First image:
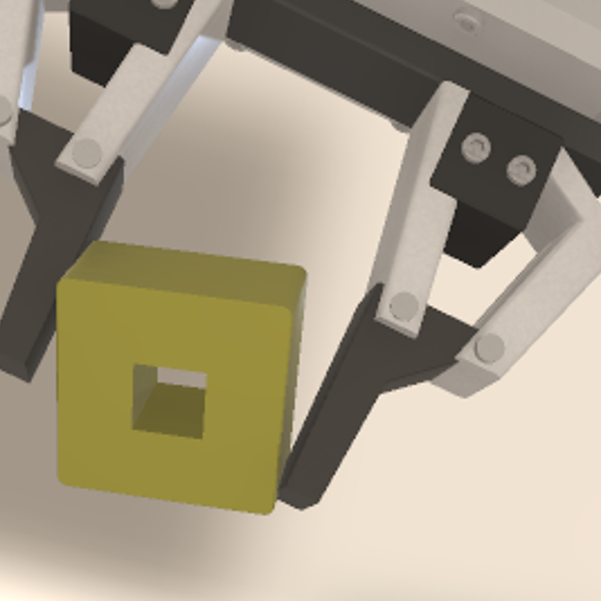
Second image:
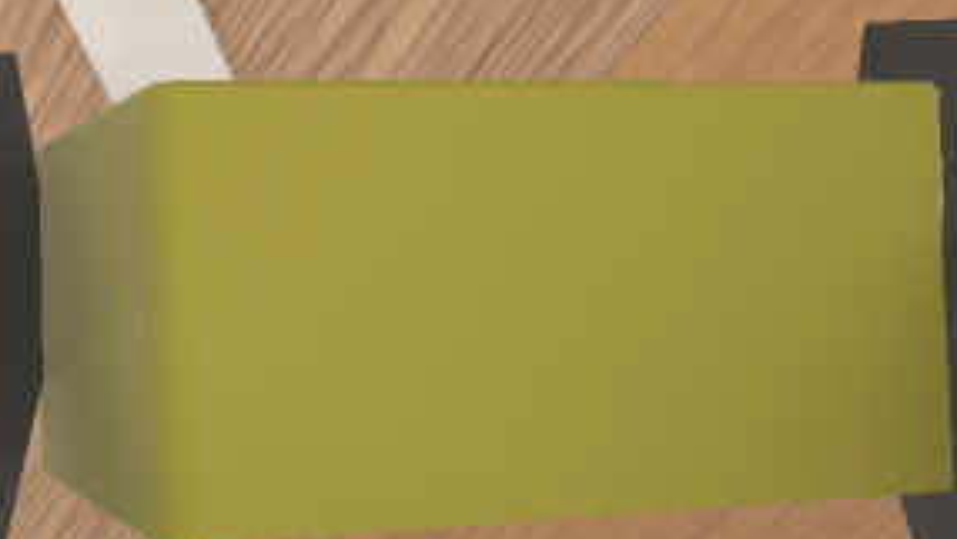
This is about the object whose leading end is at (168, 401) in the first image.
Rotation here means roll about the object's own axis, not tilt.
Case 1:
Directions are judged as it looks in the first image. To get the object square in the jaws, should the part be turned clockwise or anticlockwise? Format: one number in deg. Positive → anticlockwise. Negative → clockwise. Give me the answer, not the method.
-20
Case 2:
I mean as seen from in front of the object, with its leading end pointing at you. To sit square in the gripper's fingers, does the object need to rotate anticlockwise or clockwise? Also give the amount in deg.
clockwise, 20°
